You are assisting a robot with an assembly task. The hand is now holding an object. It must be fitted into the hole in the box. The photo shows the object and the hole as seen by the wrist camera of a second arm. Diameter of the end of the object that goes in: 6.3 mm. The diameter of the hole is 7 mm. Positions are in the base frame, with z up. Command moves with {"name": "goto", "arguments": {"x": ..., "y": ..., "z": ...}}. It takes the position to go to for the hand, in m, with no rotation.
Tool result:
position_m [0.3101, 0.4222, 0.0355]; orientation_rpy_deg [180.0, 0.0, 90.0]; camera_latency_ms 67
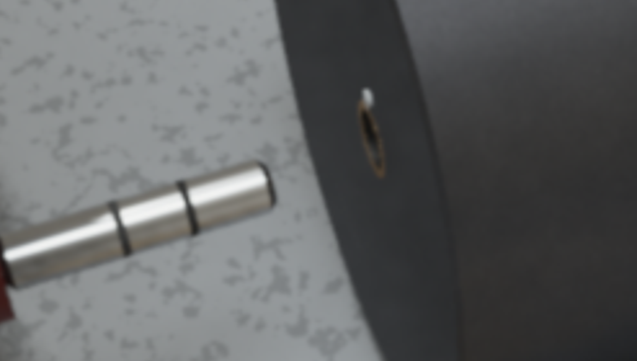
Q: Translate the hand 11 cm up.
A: {"name": "goto", "arguments": {"x": 0.3101, "y": 0.4222, "z": 0.1455}}
